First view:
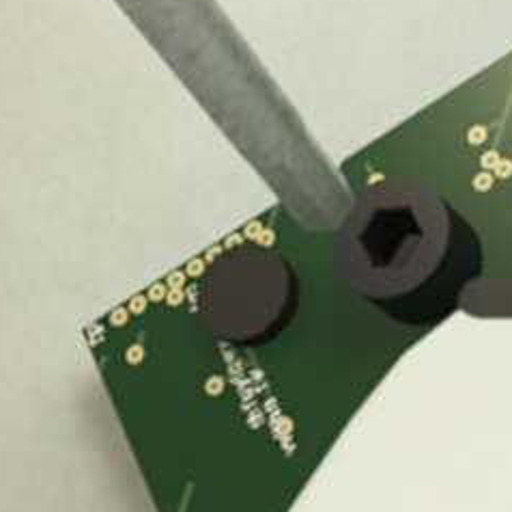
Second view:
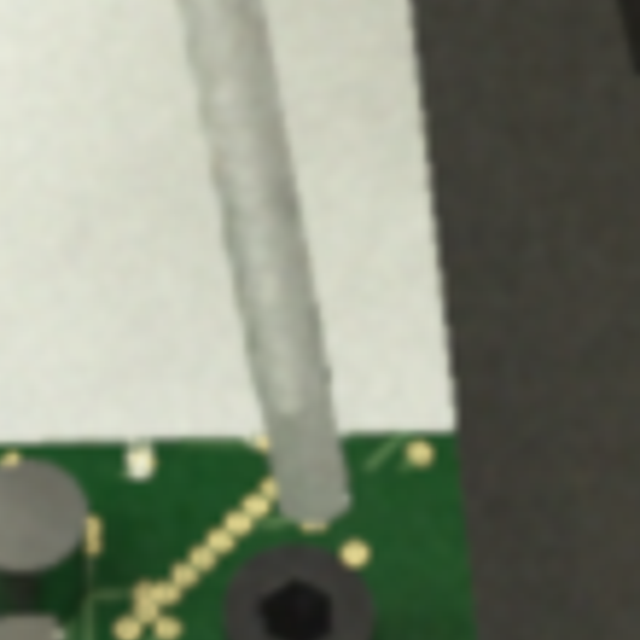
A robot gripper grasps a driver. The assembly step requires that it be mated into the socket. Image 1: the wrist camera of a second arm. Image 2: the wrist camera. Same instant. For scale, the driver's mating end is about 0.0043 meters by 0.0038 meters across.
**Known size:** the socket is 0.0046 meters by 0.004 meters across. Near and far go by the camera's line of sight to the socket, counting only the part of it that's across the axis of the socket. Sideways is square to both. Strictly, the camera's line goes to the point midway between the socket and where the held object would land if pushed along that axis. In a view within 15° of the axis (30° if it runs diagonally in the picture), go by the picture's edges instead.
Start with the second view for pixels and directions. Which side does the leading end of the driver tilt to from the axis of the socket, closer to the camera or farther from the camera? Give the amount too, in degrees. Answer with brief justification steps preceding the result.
If it were straight, the driver would be seen about 37° from end-on
It's seen about 37° from end-on
Its rear end leans 37 - 37 = 0°
Final answer: 0 degrees

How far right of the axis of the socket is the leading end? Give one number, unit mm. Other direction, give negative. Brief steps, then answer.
Leading end at (314, 497), socket at (298, 611)
Gap along the axis ≈ 8.8 mm
Pushed straight in, it lands at (314, 598)
Its miss has a component of 15.6 px right
Scale that way ≈ 17.65 px/mm
Offset = 15.6 / 17.65 = 0.9 mm
Final answer: 0.9

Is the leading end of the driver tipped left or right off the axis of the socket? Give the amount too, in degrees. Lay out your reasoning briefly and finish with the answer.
Leading end at (314, 497)
30 mm back along its center line: (242, 119)
If it were straight, that would be at (314, 112)
The difference has a component of 72.4 px left
At about 19.54 px/mm, that's 72.4 / 19.54 = 3.7 mm
Its rear end leans asin(3.7 / 30) = 7° that way, so its leading end points right
Final answer: Right, 7 degrees

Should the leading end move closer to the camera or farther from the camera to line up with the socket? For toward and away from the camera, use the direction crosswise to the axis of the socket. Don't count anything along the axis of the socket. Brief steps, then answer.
The second view: leading end at (314, 497), socket at (298, 611)
The first view: leading end at (325, 205), socket at (389, 236)
Let g be the gap along the axis, d the offset away from the second view's camera, and s the offset to the right in the second view
s ≈ 0.9 mm
In the second view it looks 5.8 mm out along the axis: 0.58 g + 0.82 d = 5.8
In the first view it looks 4.4 mm out along the axis: 0.53 g - 0.77 d + 0.35 s = 4.4
Solving: g = 8.9 mm, d = 0.8 mm
Final answer: Closer
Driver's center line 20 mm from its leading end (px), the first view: (206, 52)
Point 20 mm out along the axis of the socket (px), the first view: (251, 119)
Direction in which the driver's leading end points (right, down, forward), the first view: [0.23, 0.32, 0.92]
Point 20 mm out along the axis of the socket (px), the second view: (297, 372)
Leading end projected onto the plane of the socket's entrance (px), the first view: (382, 252)
